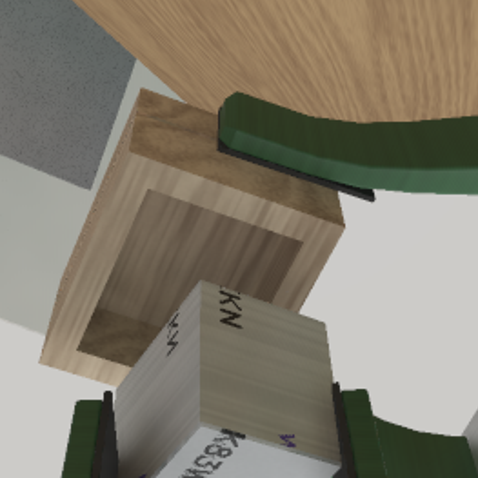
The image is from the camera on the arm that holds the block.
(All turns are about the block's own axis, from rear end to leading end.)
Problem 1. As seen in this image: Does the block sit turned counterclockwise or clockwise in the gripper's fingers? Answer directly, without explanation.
clockwise
